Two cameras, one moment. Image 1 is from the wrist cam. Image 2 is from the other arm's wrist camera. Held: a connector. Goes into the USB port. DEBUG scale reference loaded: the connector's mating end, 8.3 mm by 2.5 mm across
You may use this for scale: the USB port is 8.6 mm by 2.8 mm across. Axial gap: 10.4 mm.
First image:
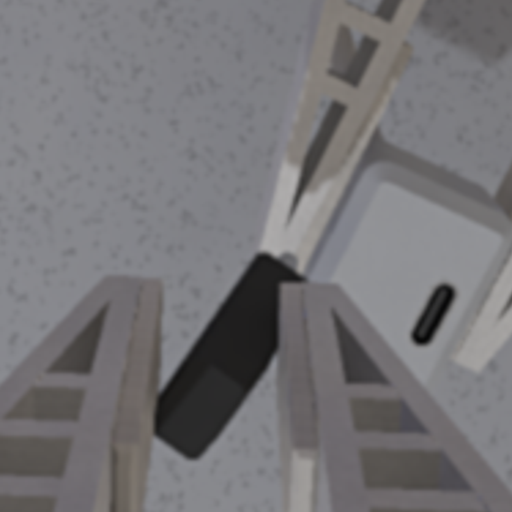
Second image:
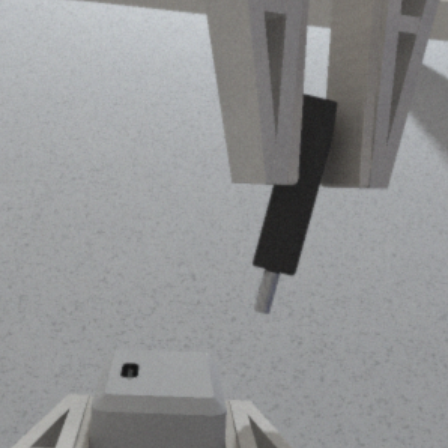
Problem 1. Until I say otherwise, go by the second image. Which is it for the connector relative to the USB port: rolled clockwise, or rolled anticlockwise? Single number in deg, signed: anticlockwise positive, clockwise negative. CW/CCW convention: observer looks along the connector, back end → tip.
-6.9

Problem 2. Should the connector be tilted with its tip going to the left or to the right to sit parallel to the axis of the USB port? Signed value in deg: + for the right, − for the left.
12.2

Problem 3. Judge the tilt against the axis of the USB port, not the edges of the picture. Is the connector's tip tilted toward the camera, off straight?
Yes.

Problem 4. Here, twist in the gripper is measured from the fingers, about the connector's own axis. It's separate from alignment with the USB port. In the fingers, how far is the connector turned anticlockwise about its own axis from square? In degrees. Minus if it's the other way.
-30.2

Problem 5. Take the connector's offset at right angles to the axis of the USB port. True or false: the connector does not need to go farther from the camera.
True

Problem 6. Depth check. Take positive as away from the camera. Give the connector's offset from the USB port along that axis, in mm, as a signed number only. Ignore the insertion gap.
+2.5
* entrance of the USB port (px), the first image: (433, 315)
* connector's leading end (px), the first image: (274, 281)
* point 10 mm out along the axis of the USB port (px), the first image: (447, 344)
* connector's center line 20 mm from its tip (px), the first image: (233, 347)
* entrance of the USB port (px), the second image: (130, 370)
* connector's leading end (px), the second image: (261, 311)
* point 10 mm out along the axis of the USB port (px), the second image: (131, 311)
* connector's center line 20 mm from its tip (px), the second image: (293, 193)
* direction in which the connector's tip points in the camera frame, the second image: [-0.25, 0.96, 0.07]
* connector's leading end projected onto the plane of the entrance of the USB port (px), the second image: (257, 372)
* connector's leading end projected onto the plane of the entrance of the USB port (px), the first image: (270, 254)

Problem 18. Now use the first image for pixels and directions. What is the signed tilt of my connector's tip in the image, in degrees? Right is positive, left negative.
14.0°

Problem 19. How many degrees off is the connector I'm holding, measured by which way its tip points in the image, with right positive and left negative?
14.0°
